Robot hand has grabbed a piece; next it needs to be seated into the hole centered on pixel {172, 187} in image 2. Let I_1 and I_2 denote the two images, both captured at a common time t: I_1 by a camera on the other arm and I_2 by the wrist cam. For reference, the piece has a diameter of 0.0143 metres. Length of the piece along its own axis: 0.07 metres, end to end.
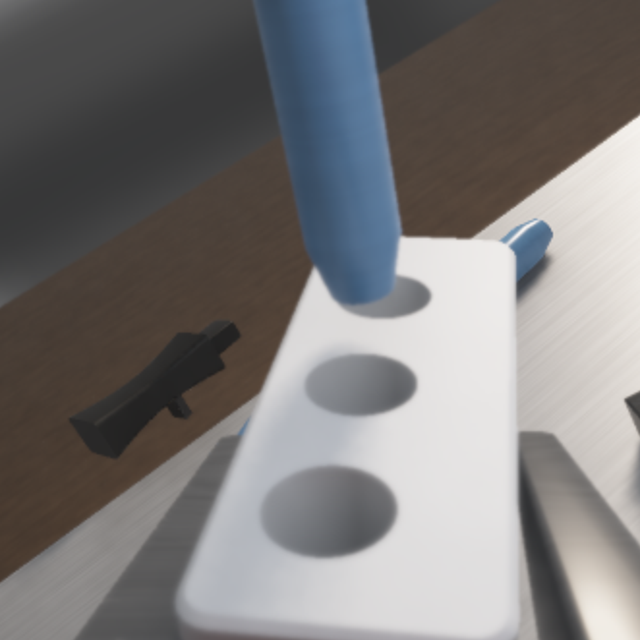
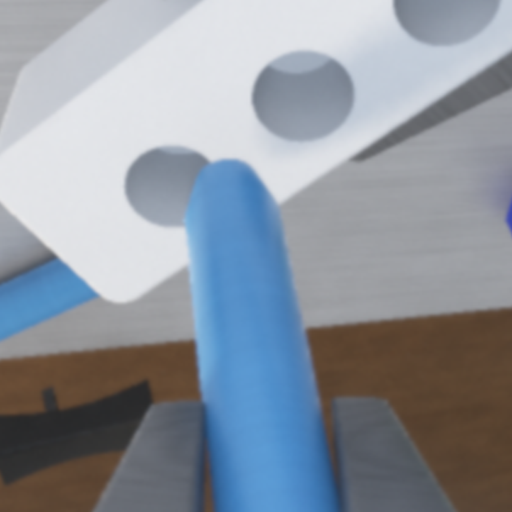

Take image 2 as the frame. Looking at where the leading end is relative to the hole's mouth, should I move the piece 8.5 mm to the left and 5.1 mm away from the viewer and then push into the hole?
No. Tilt the piece's rear end 6° to the left and 5° toward the viewer, pivoting on its leading end. Then make that move, and push it straight in.
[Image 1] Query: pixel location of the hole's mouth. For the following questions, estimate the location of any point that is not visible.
[383, 295]
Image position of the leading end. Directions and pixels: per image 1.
[362, 288]
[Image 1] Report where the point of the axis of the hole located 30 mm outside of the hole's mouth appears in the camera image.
[381, 116]
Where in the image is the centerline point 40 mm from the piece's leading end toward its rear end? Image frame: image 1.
[313, 22]
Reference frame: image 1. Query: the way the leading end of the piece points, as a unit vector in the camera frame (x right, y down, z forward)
[0.16, 0.88, 0.45]
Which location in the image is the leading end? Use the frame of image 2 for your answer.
[227, 184]
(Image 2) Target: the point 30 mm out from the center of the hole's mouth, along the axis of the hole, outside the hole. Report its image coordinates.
[162, 302]
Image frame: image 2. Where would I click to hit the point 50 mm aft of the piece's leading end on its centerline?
[265, 434]
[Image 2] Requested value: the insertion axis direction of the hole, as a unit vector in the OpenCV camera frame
[0.02, -0.55, 0.84]
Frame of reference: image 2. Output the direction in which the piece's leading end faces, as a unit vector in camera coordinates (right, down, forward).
[-0.09, -0.62, 0.78]
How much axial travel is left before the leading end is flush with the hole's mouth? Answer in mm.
6.2 mm
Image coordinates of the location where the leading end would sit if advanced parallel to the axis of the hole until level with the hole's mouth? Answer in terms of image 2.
[227, 163]
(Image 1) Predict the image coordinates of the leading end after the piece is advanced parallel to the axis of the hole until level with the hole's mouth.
[363, 324]
